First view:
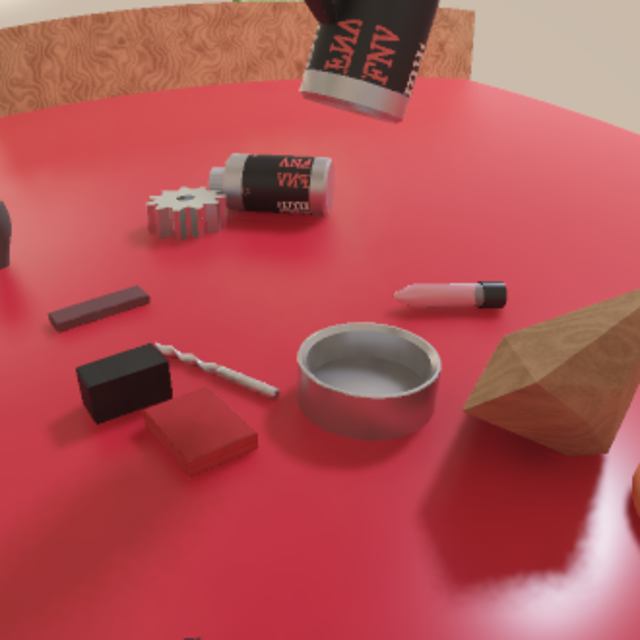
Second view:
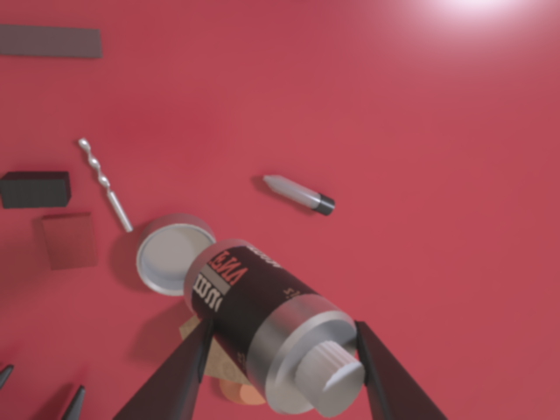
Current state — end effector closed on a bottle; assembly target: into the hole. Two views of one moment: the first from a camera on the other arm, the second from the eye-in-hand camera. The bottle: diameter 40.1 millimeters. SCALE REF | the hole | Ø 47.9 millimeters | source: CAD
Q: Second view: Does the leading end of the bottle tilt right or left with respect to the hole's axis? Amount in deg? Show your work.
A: Leading end at (222, 277)
50 mm back along its center line: (285, 336)
If it were straight, that would be at (244, 349)
The difference has a component of 43.5 px right
At about 2.74 px/mm, that's 43.5 / 2.74 = 15.9 mm
Its back end leans asin(15.9 / 50) = 19° that way, so its leading end points left
Answer: 19° left
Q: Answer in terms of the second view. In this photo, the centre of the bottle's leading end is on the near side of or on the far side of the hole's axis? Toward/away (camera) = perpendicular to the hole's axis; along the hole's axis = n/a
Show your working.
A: The second view: leading end at (222, 277), hole at (179, 261)
The first view: leading end at (350, 110), hole at (369, 356)
Let g be the gap along the axis, d the offset away from the second view's camera, and s the offset to the right in the second view
s ≈ 20.7 mm
In the second view it looks 10.4 mm out along the axis: 0.48 g + 0.87 d - 0.07 s = 10.4
In the first view it looks 92.5 mm out along the axis: 0.86 g - 0.33 d + 0.39 s = 92.5
Solving: g = 85.3 mm, d = -33.5 mm
Answer: Near side
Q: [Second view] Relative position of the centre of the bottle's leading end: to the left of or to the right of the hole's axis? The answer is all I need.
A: Right
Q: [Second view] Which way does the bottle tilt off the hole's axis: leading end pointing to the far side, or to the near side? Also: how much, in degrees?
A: 2° to the near side
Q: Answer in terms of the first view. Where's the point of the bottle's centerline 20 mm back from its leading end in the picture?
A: (364, 61)
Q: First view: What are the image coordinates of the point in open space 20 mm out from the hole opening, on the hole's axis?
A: (373, 309)
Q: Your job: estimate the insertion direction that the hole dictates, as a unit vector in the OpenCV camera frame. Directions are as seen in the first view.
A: [0.00, 0.76, 0.65]
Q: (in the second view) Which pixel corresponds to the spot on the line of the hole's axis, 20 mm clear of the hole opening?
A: (181, 276)
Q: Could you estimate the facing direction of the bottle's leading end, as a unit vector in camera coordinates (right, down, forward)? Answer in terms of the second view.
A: [-0.58, -0.31, 0.75]
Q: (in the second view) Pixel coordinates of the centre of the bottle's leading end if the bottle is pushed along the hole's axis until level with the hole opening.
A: (201, 209)
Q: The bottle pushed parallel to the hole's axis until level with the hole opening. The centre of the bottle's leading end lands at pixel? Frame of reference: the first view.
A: (342, 309)
